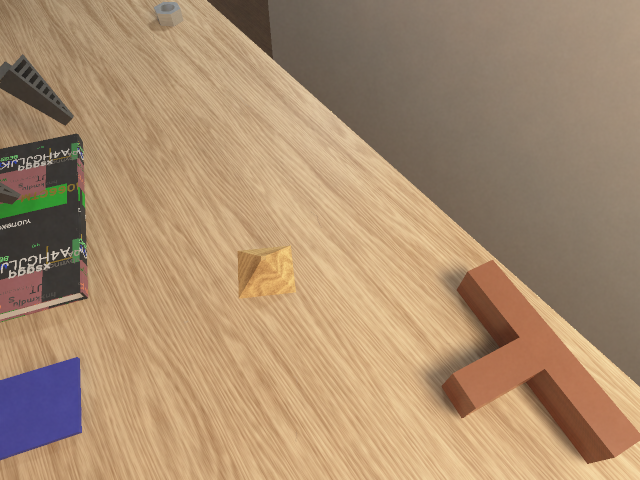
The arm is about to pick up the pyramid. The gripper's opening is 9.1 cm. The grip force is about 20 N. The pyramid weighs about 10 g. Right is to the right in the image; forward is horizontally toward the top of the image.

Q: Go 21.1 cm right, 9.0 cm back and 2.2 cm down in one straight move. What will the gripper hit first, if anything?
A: Nothing
